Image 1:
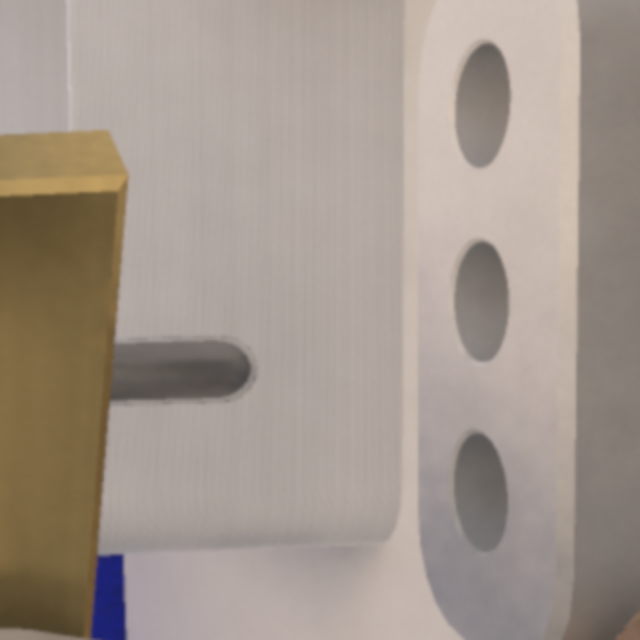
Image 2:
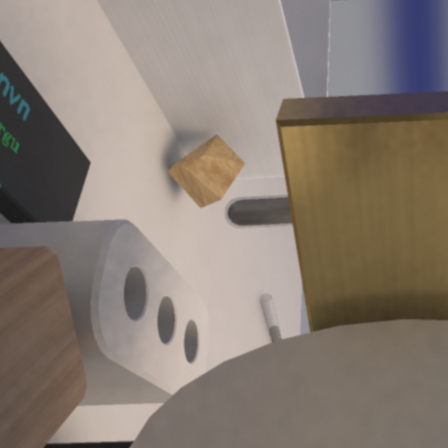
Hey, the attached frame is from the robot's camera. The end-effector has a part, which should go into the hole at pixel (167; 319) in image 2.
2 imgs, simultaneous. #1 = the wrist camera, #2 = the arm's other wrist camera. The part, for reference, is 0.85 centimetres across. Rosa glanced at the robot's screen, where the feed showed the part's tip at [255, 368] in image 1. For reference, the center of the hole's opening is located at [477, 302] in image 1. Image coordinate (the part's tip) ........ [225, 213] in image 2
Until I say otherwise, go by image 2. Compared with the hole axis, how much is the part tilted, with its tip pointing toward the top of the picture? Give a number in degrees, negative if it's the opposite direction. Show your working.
Tip at [225, 213]
10 mm back along its center line: [261, 211]
If it were straight, that would be at [261, 212]
The difference has a component of 0.6 px toward the top of the picture
At about 3.67 px/mm, that's 0.6 / 3.67 = 0.2 mm
Its rear end leans asin(0.2 / 10) = 1° that way, so its tip points toward the bottom of the picture
So: -1

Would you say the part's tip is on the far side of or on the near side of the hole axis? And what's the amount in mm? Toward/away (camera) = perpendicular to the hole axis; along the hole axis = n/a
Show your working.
Image 2: tip at [225, 213], hole at [167, 319]
Image 1: tip at [255, 368], hole at [477, 302]
Let g be the gap along the axis, d the offset away from image 2's camera, and s the offset downward in image 2
s ≈ -27.6 mm
In image 2 it looks 14.1 mm out along the axis: 0.93 g + 0.37 d + 0.03 s = 14.1
In image 1 it looks 7.0 mm across the axis (down is positive): -0.93 d - 0.37 s = 7.0
Solving: g = 14.7 mm, d = 3.5 mm
So: 3.5 mm to the far side

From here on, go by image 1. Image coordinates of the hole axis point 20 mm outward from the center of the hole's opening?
[281, 310]

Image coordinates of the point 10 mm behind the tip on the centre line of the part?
[174, 370]

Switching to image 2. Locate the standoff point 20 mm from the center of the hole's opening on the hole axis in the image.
[243, 317]

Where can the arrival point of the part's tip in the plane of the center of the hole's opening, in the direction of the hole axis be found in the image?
[171, 215]

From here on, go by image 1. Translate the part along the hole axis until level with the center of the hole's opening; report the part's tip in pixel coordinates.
[375, 363]

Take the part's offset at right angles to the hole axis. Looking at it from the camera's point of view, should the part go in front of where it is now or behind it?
front

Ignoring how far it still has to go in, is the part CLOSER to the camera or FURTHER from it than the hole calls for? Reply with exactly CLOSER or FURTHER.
FURTHER

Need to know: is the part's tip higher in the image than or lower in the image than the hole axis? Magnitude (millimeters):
6.4 mm lower

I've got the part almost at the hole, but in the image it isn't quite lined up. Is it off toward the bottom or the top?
bottom
